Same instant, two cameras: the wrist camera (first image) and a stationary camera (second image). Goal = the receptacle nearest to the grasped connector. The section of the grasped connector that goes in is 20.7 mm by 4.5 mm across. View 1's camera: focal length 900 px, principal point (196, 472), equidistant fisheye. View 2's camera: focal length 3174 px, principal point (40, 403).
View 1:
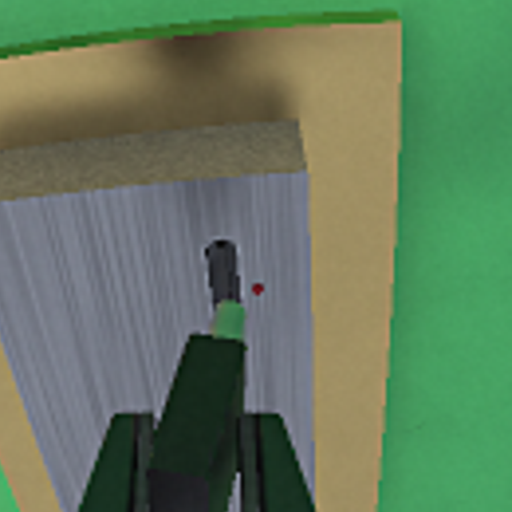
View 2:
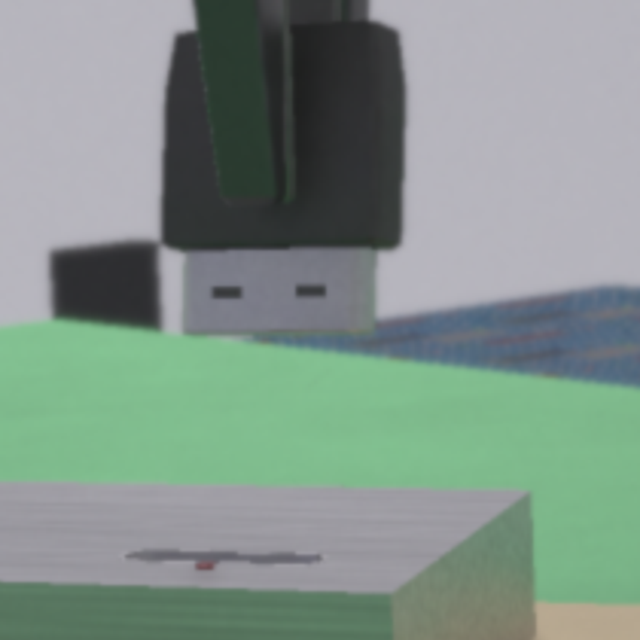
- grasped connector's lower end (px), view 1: (229, 354)
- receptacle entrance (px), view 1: (225, 290)
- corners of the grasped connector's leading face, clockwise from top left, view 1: (215, 297), (248, 302), (242, 406), (213, 401)
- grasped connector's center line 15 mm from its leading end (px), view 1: (206, 433)
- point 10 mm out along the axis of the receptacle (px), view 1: (226, 331)
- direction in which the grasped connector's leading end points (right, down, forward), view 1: [0.22, -0.77, 0.60]
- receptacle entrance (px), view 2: (223, 557)
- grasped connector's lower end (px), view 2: (276, 334)
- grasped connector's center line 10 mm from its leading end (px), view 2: (280, 234)
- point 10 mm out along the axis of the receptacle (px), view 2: (218, 460)
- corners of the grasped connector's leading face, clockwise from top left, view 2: (175, 333), (363, 331), (380, 335), (194, 337)
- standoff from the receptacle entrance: 2.30 cm
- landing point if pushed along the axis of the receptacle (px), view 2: (287, 560)
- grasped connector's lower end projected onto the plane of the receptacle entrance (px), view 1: (225, 256)
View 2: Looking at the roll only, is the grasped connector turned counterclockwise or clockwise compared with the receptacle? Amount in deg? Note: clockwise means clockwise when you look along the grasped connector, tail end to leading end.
6° clockwise
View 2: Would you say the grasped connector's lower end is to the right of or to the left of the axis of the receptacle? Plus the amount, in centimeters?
0.64 cm right
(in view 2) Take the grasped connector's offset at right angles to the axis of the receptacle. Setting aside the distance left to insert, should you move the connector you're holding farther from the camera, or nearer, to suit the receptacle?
Farther
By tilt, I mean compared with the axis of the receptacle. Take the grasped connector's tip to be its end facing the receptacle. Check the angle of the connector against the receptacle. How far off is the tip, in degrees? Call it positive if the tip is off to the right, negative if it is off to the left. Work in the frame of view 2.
-4°
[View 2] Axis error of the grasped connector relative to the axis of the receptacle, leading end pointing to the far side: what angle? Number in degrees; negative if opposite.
-12
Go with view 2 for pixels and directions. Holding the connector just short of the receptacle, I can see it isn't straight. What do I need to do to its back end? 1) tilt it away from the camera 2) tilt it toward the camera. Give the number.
2
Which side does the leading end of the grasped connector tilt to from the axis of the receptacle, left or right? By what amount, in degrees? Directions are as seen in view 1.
13° right
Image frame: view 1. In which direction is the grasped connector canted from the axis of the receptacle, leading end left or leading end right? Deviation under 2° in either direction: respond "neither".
right
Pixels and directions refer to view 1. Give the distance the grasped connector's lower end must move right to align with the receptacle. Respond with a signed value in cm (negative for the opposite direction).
-0.03
